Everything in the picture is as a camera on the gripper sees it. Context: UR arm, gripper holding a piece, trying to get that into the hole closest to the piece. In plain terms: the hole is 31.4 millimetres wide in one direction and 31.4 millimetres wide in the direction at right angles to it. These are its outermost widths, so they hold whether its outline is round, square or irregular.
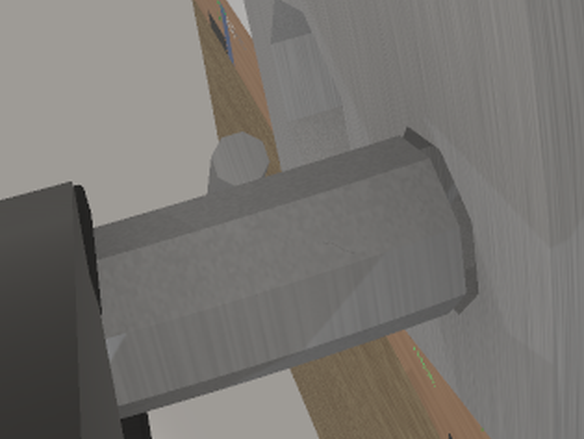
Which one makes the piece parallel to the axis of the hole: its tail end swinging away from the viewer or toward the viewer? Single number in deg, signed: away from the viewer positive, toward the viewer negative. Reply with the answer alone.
0
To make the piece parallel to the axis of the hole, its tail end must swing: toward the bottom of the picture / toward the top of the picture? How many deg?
0°
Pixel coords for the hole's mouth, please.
[434, 221]
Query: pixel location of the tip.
[425, 225]
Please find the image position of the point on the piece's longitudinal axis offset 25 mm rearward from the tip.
[288, 270]
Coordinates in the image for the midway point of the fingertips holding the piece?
[64, 306]
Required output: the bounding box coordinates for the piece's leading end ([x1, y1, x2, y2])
[389, 138, 465, 310]
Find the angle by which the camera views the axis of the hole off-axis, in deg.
71
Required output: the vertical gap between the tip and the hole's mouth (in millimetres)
2.0
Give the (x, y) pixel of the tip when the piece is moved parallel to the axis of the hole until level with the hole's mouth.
[435, 221]
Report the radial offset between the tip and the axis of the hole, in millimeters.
0.5
